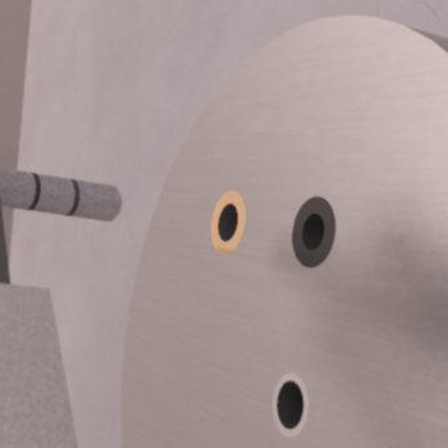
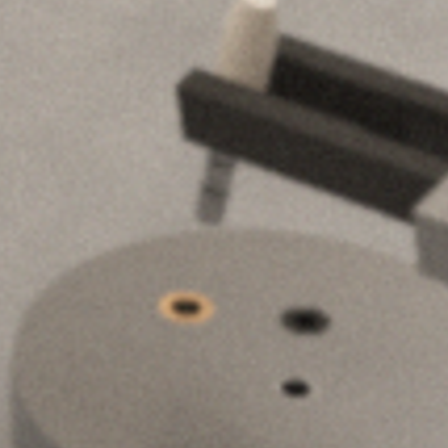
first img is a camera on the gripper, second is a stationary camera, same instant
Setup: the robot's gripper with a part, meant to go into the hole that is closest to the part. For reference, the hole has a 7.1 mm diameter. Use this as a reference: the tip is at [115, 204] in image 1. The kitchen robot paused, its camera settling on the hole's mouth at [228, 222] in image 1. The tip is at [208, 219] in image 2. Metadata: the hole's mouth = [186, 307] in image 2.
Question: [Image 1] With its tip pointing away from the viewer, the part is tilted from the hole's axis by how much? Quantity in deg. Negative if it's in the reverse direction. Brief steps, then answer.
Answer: Tip at [115, 204]
20 mm back along its center line: [13, 188]
If it were straight, that would be at [9, 178]
The difference has a component of 4.8 px toward the viewer
At about 1.74 px/mm, that's 4.8 / 1.74 = 2.8 mm
Its tail end leans asin(2.8 / 20) = 8° that way, so its tip points away from the viewer
So: 8
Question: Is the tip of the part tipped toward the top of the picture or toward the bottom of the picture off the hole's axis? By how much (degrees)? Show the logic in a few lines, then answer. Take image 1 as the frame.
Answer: Tip at [115, 204]
20 mm back along its center line: [13, 188]
If it were straight, that would be at [9, 178]
The difference has a component of 8.8 px toward the bottom of the picture
At about 5.94 px/mm, that's 8.8 / 5.94 = 1.5 mm
Its tail end leans asin(1.5 / 20) = 4° that way, so its tip points toward the top of the picture
So: up, 4°
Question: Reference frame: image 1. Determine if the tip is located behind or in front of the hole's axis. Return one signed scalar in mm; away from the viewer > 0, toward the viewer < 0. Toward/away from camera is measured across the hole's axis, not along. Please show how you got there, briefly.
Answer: Image 1: tip at [115, 204], hole at [228, 222]
Image 2: tip at [208, 219], hole at [186, 307]
Let g be the gap along the axis, d the offset away from image 1's camera, and s the offset downward in image 1
s ≈ 1.6 mm
In image 1 it looks 19.2 mm out along the axis: 0.87 g + 0.49 d = 19.2
In image 2 it looks 3.5 mm across the axis (right is positive): -0.99 d - 0.13 s = 3.5
Solving: g = 24.2 mm, d = -3.7 mm
So: -3.7
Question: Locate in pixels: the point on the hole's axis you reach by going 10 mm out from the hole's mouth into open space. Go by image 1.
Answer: [179, 210]
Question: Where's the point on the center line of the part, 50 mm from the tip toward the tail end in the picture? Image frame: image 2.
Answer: [252, 26]
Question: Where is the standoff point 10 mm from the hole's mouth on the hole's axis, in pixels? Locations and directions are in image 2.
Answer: [188, 269]
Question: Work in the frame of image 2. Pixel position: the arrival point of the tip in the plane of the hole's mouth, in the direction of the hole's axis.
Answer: [202, 313]
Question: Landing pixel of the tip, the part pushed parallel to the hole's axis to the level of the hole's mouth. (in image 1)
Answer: [236, 233]
